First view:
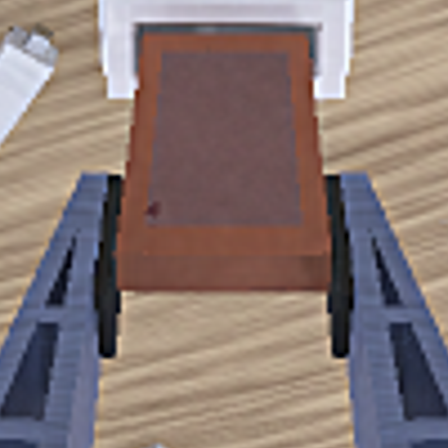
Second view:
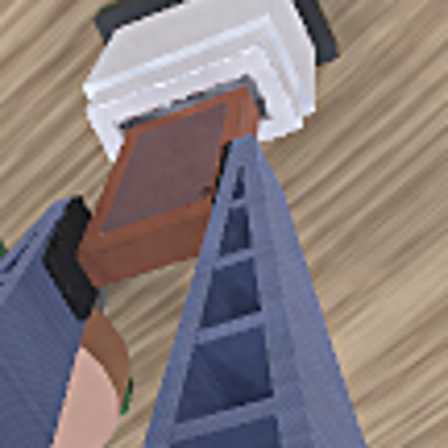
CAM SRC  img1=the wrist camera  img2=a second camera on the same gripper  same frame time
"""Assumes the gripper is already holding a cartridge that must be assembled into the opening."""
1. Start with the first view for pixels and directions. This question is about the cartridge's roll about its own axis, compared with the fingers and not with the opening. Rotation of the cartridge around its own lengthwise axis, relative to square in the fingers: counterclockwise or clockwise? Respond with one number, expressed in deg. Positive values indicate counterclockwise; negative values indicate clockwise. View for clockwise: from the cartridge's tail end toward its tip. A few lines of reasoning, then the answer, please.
Across its tip, its midline runs from (143, 51) to (306, 51)
Square in the fingers, that would run from (143, 51) to (306, 51)
So it's rolled about 0°
Final answer: 0
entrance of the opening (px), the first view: (226, 52)
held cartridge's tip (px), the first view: (225, 52)
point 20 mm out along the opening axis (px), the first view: (226, 128)
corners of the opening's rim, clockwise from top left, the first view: (135, 26), (316, 27), (314, 75), (137, 75)
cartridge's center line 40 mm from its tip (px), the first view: (224, 221)
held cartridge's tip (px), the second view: (193, 121)
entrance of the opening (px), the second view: (192, 121)
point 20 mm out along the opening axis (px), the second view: (180, 165)
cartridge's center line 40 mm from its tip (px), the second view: (167, 219)
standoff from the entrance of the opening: 0.2 mm
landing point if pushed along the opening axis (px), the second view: (193, 121)
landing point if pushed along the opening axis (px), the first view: (225, 51)
